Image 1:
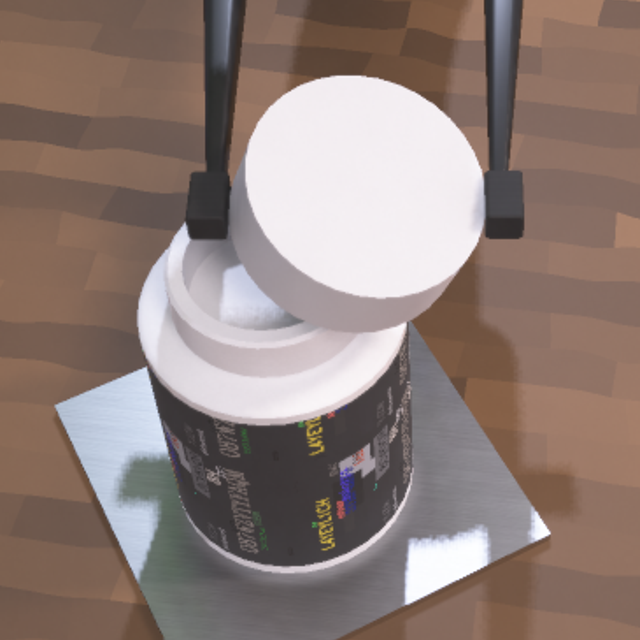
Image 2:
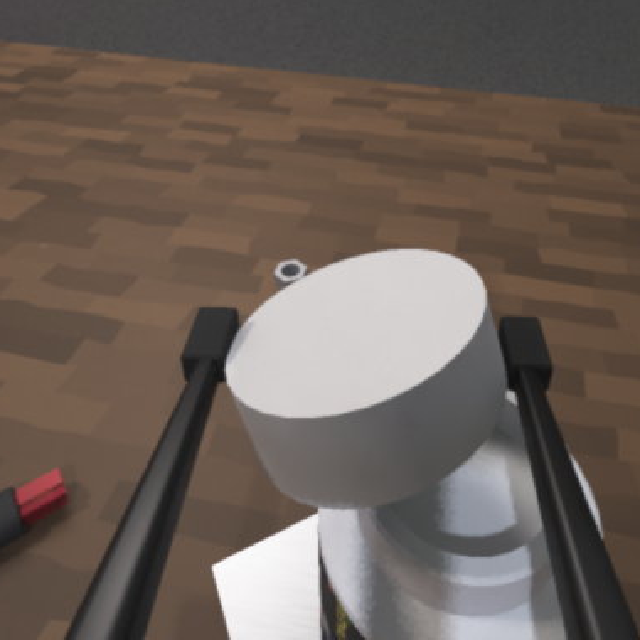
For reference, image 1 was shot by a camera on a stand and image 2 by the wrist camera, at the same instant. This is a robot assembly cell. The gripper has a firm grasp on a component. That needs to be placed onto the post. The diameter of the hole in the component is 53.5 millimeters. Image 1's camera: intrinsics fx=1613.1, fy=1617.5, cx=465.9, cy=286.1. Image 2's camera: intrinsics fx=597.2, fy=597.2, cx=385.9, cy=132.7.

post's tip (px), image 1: x=267, y=262
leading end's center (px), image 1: x=345, y=223
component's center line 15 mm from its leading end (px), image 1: x=361, y=195
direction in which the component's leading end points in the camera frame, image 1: [-0.31, 0.40, 0.86]
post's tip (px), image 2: x=465, y=458
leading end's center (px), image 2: x=380, y=396
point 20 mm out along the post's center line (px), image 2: x=474, y=402
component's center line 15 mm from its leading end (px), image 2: x=362, y=340
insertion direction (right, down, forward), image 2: [-0.04, 0.88, 0.48]
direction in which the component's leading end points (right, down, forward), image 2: [0.26, 0.93, 0.26]
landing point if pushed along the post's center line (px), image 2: x=378, y=446
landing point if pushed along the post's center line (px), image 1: x=349, y=269
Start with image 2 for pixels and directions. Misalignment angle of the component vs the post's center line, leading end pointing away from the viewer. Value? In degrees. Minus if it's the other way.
-10
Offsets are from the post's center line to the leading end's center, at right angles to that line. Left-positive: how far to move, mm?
-21 mm
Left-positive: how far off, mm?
21 mm
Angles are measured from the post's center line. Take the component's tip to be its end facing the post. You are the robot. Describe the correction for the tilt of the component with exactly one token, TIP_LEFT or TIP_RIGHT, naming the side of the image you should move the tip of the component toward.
TIP_LEFT
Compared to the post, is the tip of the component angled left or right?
Right.
